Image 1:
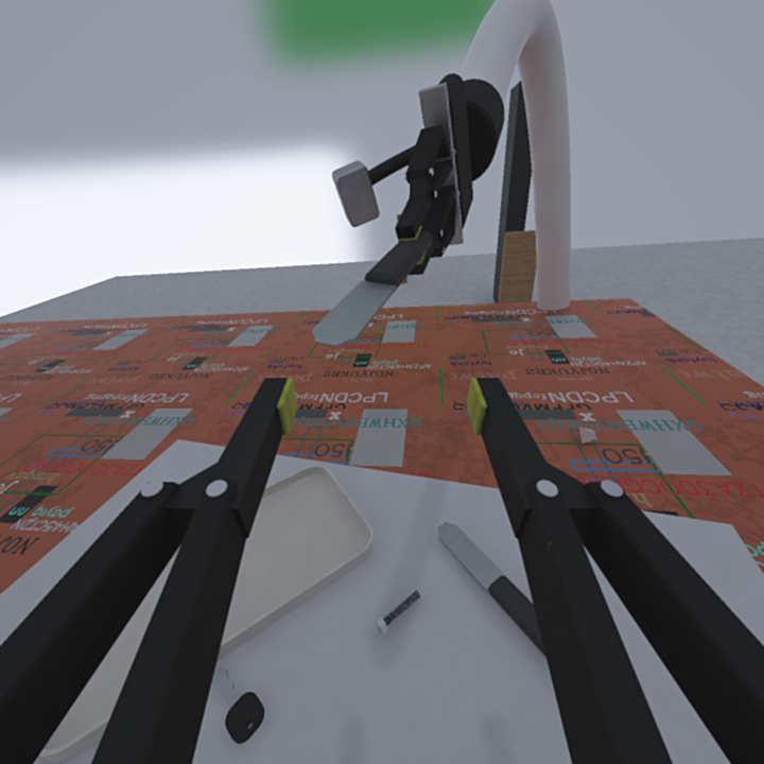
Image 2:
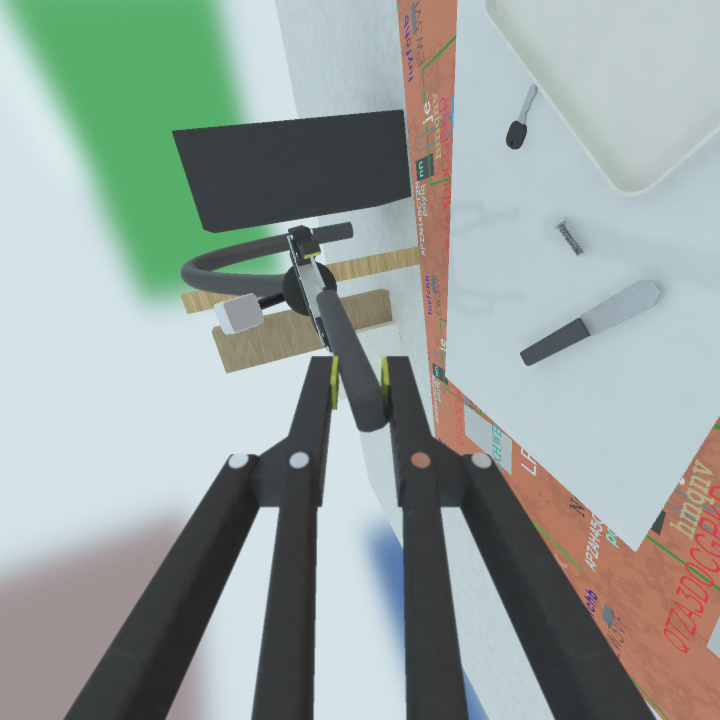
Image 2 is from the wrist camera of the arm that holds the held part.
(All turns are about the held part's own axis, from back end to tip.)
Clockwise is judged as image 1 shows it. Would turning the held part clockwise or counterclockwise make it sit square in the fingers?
counterclockwise

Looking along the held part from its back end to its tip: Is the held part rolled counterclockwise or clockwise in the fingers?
counterclockwise

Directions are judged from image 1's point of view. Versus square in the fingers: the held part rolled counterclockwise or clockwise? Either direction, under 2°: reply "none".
clockwise
